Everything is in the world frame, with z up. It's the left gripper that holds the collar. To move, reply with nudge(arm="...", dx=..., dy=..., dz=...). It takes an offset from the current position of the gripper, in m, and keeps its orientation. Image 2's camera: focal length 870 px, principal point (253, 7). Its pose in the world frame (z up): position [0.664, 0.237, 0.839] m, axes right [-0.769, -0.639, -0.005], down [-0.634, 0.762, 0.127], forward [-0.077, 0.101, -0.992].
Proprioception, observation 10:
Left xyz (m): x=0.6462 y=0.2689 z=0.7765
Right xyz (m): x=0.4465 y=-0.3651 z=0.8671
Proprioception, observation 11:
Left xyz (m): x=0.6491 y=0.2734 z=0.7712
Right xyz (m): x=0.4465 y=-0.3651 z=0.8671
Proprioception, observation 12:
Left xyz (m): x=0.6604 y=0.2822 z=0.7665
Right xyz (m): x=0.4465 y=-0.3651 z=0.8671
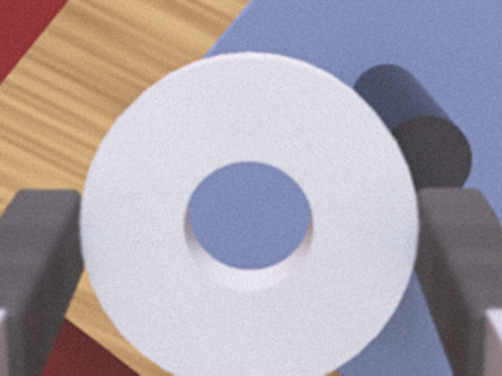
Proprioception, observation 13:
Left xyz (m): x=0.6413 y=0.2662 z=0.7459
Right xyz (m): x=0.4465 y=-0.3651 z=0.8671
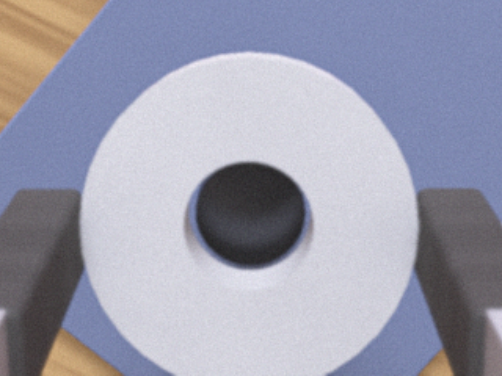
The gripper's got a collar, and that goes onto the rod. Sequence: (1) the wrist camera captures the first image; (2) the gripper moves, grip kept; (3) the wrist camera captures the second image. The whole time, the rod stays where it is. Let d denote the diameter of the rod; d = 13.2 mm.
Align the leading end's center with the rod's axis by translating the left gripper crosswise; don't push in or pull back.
nudge(arm="left", dx=-0.0010, dy=0.0012, dz=0.0000)
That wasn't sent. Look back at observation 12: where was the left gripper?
x=0.6604 y=0.2822 z=0.7665
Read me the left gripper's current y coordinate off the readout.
0.2662 m
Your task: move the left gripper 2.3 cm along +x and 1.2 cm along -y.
nudge(arm="left", dx=0.0230, dy=-0.0120, dz=0.0000)
